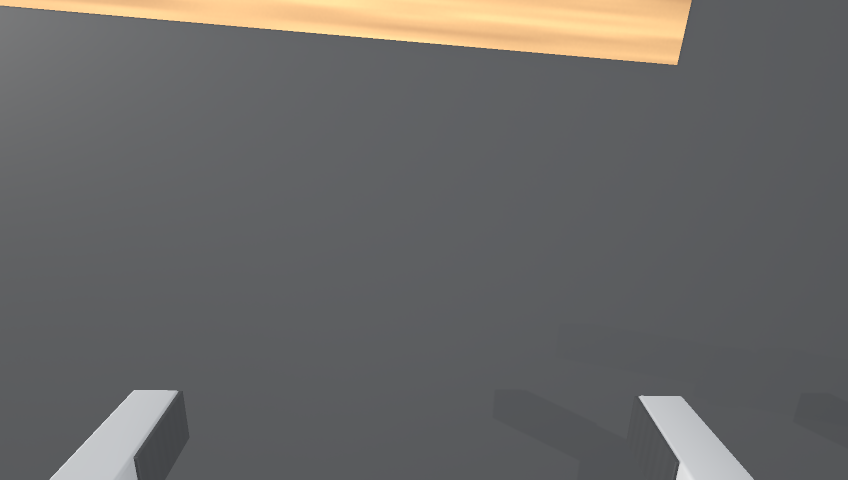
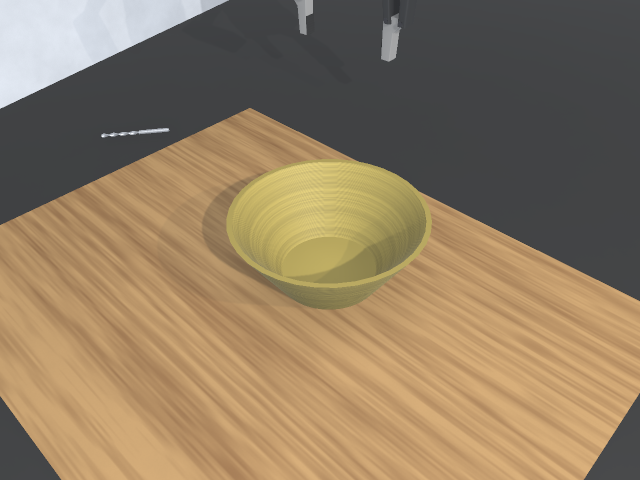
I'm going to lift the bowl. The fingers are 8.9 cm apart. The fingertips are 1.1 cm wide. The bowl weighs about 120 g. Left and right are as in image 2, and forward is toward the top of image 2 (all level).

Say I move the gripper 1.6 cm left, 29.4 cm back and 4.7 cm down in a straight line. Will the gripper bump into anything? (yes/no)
yes
